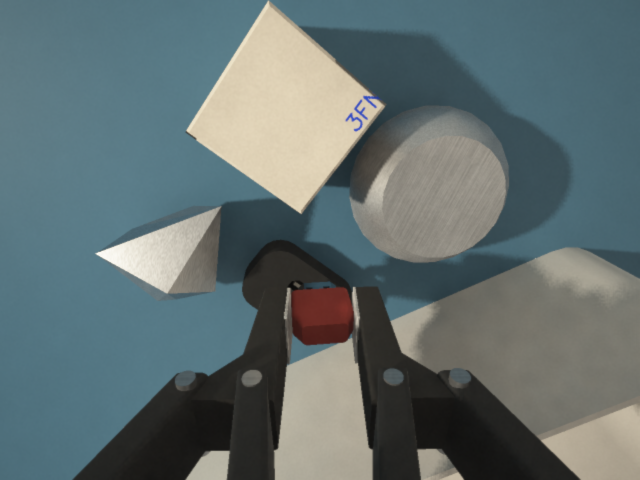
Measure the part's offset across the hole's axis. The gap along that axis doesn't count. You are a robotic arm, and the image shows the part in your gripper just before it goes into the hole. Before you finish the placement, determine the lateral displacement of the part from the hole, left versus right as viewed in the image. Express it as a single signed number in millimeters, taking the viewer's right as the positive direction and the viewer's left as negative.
+5 mm
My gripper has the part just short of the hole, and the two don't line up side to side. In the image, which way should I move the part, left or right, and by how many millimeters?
Left, 5 mm
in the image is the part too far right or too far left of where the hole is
too far right
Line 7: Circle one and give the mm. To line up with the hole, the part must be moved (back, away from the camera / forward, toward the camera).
Back, away from the camera, 6 mm
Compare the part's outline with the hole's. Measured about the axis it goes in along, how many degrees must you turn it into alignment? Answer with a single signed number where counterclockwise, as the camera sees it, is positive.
-40 degrees
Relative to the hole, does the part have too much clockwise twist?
No.
